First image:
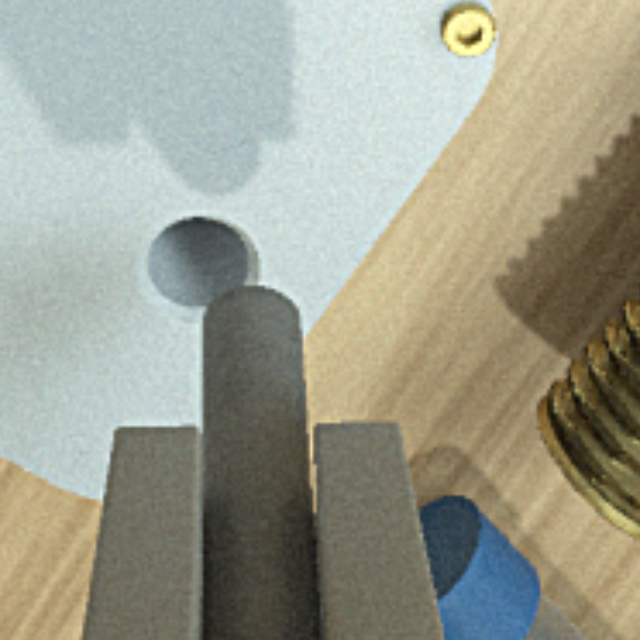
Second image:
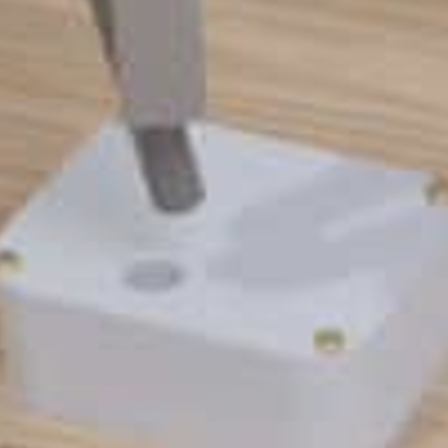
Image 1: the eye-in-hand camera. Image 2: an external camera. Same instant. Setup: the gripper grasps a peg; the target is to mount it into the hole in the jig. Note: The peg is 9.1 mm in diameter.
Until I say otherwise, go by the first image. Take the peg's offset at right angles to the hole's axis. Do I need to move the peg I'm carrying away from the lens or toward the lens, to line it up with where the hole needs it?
I need to move it away from the lens.

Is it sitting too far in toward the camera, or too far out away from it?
Too far in toward the camera

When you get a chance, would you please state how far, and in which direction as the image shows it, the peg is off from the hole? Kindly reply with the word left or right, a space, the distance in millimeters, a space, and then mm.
right 5.1 mm

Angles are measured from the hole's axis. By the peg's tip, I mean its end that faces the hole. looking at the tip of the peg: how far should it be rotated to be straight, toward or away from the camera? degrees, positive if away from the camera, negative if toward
+9°

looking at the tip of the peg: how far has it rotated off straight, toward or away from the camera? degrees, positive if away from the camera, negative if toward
-9°

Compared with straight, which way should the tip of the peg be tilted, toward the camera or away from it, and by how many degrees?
Away from the camera, 9°
